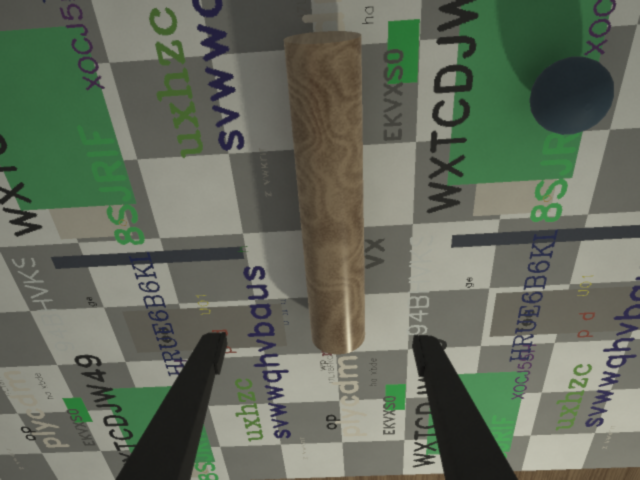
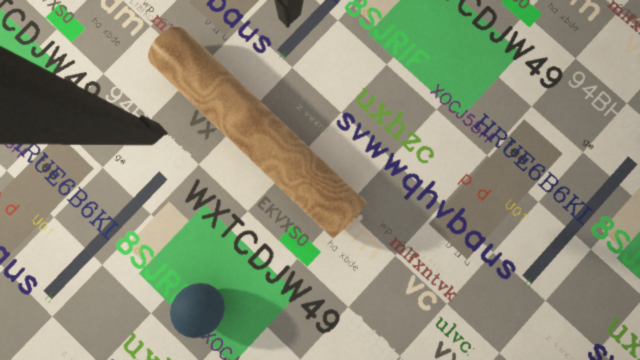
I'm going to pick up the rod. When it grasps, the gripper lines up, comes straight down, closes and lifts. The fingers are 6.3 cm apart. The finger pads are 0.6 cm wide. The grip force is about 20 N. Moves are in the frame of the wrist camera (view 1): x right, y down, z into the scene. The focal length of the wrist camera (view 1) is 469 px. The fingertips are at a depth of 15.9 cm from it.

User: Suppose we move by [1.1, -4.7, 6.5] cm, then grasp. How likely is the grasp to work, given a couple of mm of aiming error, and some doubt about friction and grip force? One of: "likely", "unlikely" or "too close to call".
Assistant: too close to call

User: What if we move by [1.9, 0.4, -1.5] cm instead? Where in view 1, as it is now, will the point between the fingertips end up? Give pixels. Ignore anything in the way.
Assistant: [380, 361]

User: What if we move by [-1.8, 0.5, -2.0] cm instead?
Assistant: [259, 368]

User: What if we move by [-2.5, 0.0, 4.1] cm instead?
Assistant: [260, 318]
